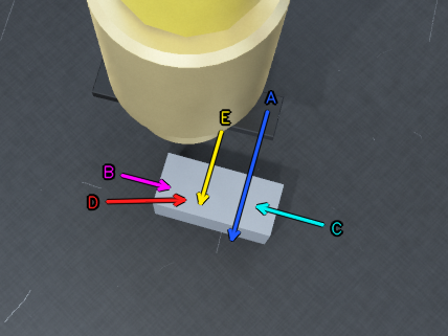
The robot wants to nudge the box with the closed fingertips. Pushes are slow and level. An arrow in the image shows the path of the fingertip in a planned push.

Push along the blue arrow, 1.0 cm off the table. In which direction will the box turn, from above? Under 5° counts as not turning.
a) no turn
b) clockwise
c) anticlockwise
b
